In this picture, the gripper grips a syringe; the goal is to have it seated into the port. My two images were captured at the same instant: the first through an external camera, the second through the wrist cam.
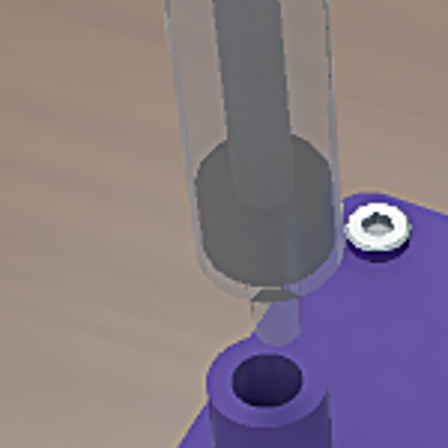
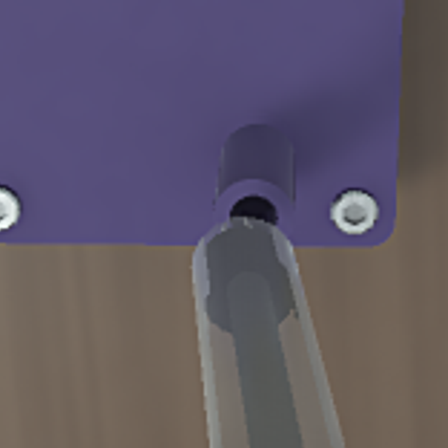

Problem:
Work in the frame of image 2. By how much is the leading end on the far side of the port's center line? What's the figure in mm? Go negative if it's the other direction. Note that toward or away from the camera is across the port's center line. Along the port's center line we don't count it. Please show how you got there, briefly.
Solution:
Image 2: leading end at (237, 230), port at (253, 217)
Image 1: leading end at (278, 327), port at (267, 380)
Let g be the gap along the axis, d the offset away from image 2's camera, and s the offset to the right in image 2
s ≈ -1.8 mm
In image 2 it looks 1.6 mm out along the axis: 0.38 g + 0.92 d + 0.01 s = 1.6
In image 1 it looks 4.2 mm out along the axis: 0.65 g + 0.43 d - 0.63 s = 4.2
Solving: g = 4.9 mm, d = -0.3 mm
Final answer: -0.3
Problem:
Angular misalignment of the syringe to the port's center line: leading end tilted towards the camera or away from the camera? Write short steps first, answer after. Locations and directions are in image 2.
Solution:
If it were straight, the syringe would be seen about 23° from end-on
It's seen about 20° from end-on
Its back end leans 23 - 20 = 3° towards the camera, so its leading end points away from the camera
Final answer: away
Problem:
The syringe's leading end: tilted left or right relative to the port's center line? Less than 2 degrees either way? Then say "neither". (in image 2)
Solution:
left
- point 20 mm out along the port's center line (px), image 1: (251, 210)
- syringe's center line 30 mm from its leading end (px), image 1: (254, 87)
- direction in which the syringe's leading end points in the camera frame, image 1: [-0.06, 0.52, 0.85]
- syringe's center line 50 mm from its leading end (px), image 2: (272, 425)
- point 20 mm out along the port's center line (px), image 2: (248, 288)
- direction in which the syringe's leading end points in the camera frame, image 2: [-0.10, -0.35, 0.93]
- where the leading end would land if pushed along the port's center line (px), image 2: (238, 214)
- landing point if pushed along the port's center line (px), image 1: (281, 366)
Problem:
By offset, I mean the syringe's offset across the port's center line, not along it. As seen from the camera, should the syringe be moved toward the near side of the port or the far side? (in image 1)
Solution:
near
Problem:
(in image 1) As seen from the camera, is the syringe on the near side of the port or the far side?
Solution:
far
